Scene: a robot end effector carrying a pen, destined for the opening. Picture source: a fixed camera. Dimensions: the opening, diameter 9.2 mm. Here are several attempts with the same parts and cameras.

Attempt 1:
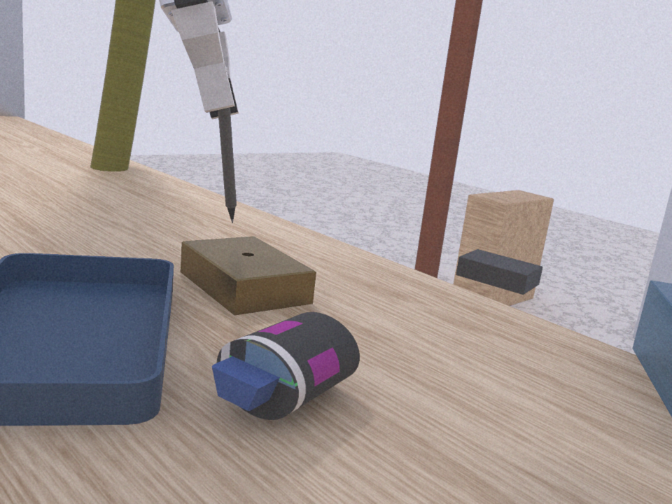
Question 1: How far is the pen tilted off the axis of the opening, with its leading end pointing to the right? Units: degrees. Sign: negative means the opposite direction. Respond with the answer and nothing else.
6

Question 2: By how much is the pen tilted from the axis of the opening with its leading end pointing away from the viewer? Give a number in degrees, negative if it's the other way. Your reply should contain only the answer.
23

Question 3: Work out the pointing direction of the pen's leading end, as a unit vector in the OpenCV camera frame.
[-0.04, 0.77, 0.63]

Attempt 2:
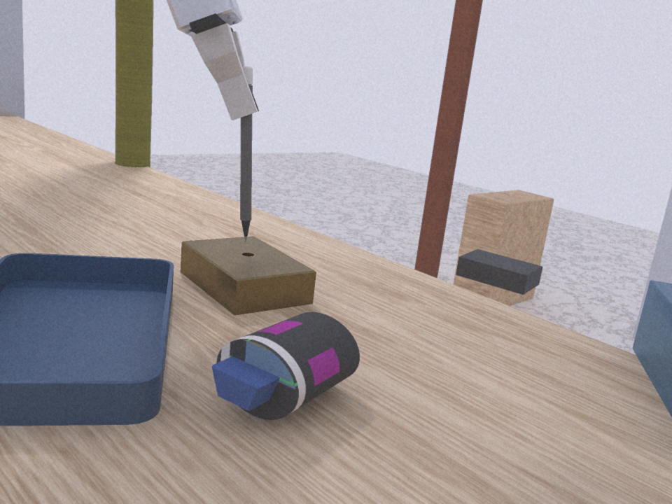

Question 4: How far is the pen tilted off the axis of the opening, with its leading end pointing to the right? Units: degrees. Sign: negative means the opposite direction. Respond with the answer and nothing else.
4

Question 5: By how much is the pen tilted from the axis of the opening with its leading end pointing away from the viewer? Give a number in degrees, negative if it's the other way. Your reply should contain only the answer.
-3

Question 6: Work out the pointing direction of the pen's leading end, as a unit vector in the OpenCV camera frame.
[-0.04, 0.97, 0.23]

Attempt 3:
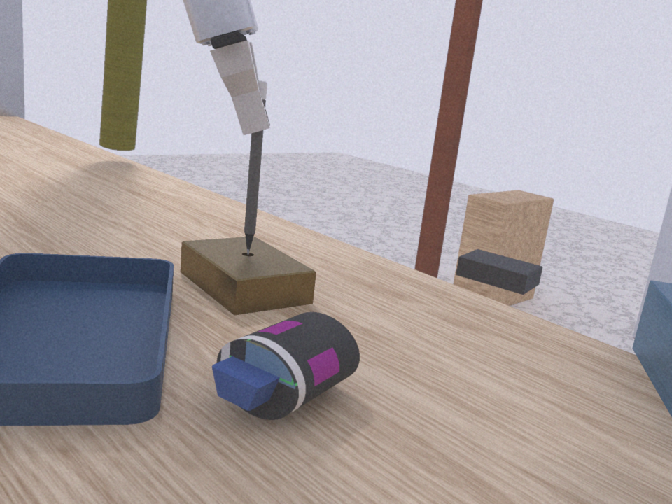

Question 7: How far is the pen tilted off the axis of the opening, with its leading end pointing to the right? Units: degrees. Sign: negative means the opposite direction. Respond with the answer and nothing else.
0

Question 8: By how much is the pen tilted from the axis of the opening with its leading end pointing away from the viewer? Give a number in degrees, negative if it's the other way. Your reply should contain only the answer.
0

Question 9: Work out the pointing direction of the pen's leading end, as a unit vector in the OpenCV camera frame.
[-0.11, 0.95, 0.28]

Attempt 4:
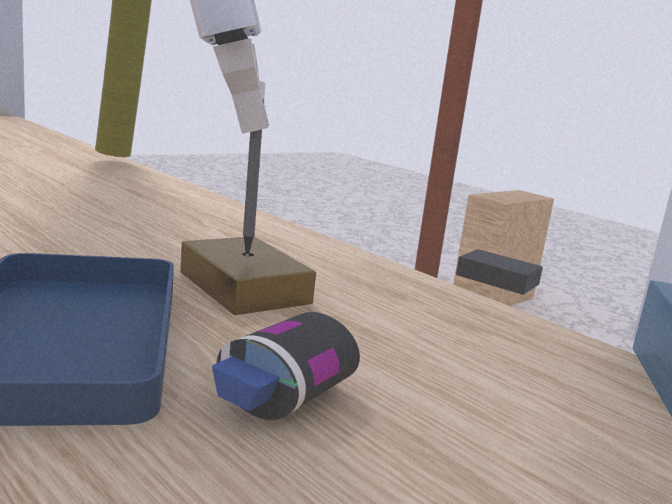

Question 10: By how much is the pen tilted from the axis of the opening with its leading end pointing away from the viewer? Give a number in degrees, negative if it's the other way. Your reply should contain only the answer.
-14

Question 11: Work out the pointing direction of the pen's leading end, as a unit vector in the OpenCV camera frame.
[-0.08, 1.00, 0.05]

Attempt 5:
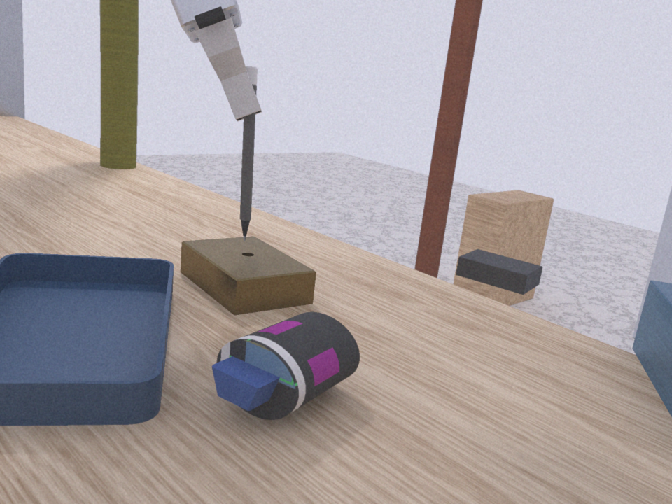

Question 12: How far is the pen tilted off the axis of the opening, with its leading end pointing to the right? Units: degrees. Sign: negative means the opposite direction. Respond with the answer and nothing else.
2

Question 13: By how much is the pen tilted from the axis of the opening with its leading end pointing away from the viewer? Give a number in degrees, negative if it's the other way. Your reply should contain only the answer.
0

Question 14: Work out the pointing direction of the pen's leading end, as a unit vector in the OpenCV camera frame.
[-0.08, 0.96, 0.28]

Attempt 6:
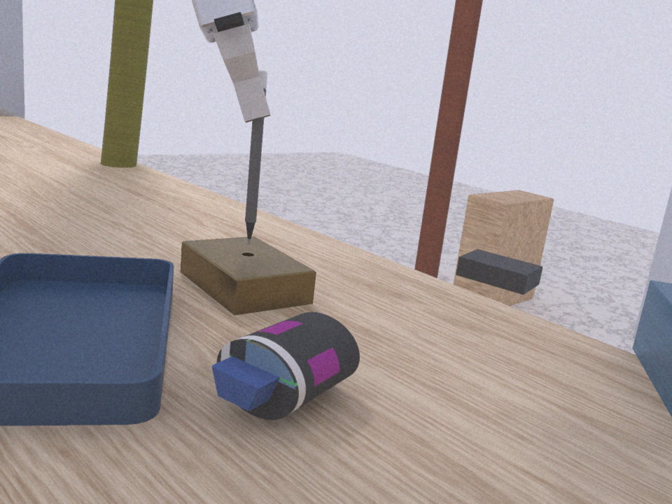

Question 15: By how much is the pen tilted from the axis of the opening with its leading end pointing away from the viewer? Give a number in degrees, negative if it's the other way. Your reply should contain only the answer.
-9

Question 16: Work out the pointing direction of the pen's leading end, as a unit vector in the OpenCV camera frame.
[-0.09, 0.99, 0.13]

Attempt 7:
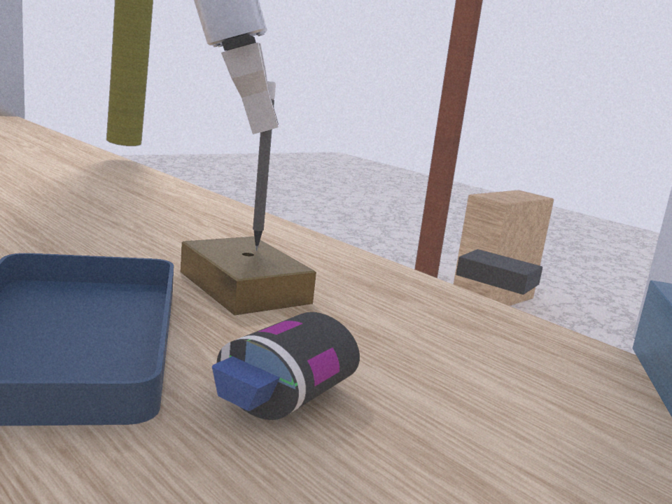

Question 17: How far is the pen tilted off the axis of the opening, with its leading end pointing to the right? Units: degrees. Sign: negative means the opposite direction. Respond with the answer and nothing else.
0

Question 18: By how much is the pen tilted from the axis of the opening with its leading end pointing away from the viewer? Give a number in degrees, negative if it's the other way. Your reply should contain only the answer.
-1

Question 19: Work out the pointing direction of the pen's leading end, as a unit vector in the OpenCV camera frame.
[-0.11, 0.96, 0.27]

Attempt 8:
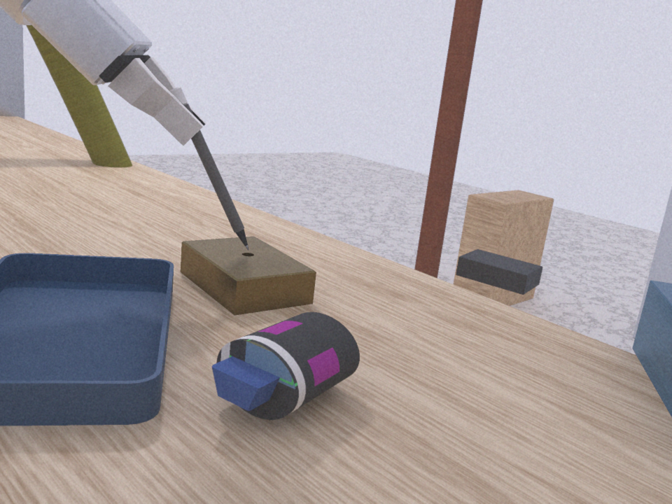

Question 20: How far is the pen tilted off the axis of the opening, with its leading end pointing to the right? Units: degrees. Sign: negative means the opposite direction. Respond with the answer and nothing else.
28

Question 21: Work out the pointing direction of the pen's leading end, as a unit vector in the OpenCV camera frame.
[0.36, 0.88, 0.31]
